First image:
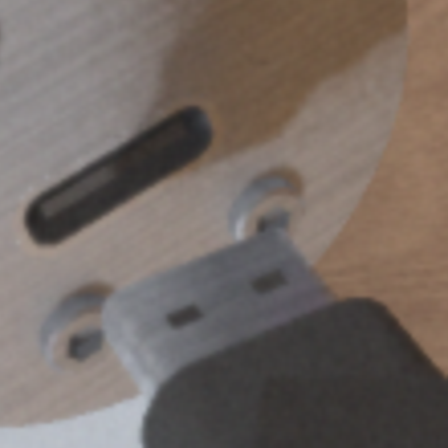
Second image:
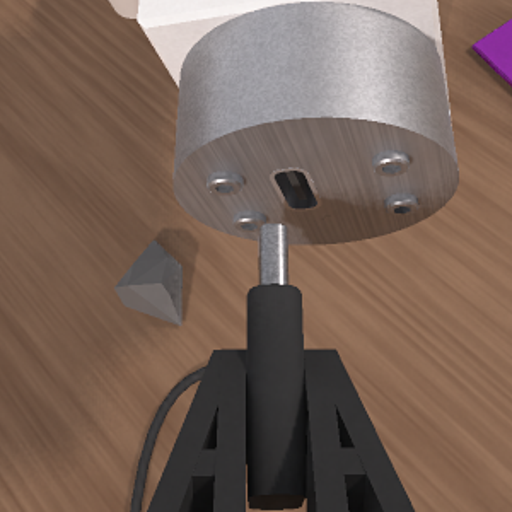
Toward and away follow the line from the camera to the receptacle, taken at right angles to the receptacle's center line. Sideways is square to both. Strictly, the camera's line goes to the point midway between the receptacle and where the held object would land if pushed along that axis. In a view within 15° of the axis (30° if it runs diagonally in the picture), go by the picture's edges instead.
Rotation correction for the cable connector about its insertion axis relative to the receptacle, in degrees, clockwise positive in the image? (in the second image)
-15
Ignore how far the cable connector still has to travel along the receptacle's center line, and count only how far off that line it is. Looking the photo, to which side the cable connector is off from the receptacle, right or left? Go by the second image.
Left
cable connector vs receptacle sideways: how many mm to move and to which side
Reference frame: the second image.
3.8 mm, right
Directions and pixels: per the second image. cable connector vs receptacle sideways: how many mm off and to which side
3.8 mm, left
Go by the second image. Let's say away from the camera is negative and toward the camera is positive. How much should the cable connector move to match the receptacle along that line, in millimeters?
+1.4 mm
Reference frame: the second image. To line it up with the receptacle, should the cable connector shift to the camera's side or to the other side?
the camera's side
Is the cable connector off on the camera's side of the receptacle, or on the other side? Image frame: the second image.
the other side
